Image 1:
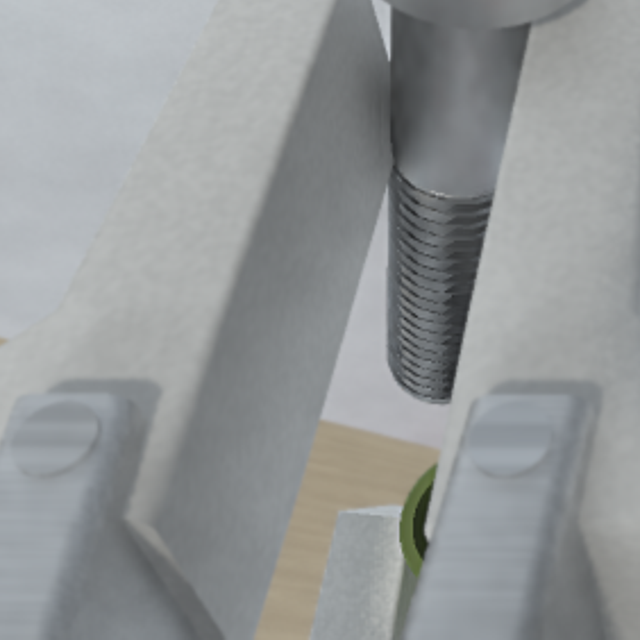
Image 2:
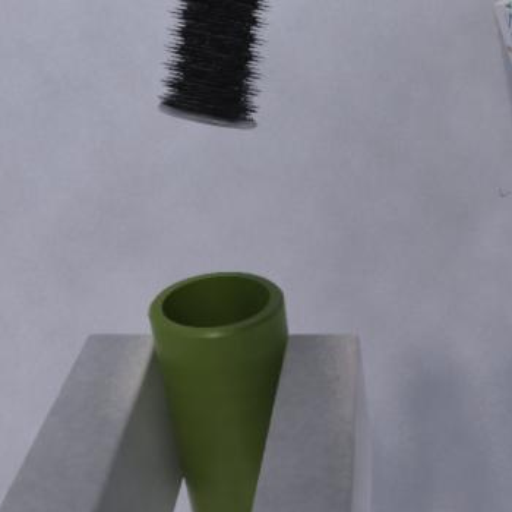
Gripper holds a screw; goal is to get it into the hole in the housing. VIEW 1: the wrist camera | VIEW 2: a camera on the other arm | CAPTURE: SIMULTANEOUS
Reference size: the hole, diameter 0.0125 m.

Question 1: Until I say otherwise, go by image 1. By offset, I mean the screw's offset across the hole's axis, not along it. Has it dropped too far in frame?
No
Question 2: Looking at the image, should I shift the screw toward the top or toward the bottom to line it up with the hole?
Shift it toward the bottom of the image.
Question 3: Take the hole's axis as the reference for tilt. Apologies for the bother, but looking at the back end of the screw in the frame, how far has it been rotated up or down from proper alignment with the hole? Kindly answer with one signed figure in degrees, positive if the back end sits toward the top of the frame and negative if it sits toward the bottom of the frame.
+15°
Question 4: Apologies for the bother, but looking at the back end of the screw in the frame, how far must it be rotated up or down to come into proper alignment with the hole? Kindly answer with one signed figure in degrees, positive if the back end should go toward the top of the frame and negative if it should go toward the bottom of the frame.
-15°
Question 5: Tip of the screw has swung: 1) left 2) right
1
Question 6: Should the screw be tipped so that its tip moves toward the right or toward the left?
Its tip should move toward the right.
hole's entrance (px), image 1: (469,521)
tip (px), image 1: (445,355)
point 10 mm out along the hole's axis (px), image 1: (447,508)
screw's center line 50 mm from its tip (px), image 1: (465,60)
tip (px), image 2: (207,119)
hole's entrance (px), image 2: (216,300)
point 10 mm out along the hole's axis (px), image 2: (202,222)
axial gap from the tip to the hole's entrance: 16.7 mm
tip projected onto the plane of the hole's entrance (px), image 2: (228,246)
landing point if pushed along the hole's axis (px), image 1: (480,389)
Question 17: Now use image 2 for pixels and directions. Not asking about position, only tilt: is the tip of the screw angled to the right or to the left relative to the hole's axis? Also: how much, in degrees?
left, 16 degrees
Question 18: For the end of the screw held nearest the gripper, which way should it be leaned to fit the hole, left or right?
left
